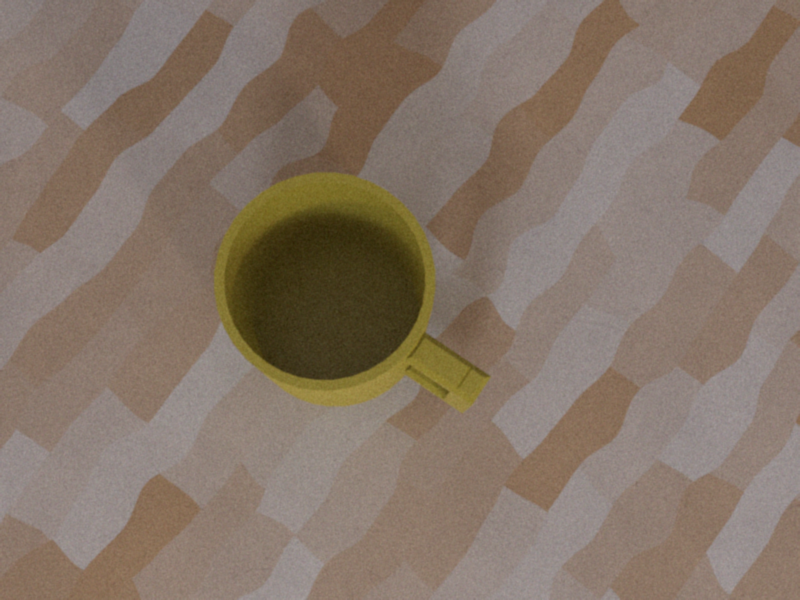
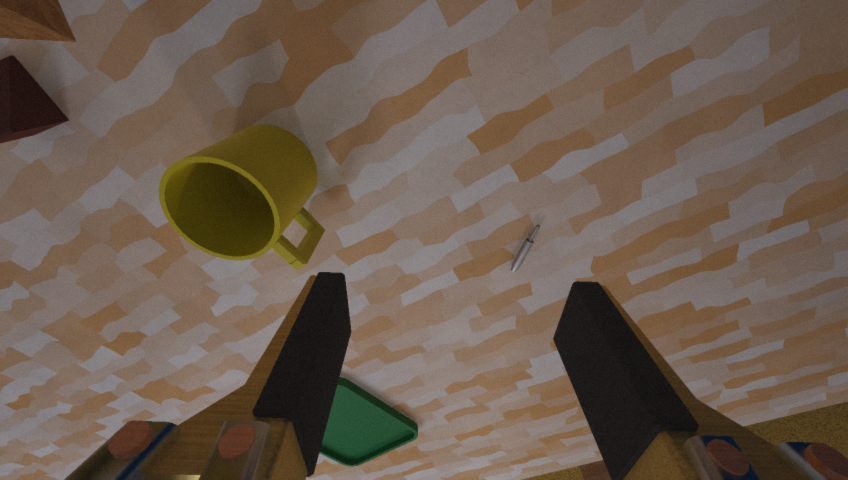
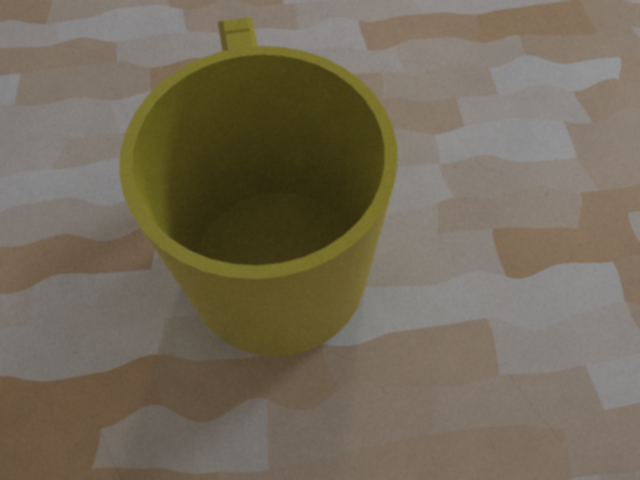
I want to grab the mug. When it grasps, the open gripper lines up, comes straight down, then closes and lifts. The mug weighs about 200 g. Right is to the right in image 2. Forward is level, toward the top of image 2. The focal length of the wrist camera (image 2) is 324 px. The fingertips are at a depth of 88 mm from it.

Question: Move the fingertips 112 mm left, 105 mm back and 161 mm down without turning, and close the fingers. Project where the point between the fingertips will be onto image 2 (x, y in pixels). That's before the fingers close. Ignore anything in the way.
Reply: (307, 266)

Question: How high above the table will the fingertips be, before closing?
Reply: 46 mm

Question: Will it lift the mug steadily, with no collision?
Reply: No
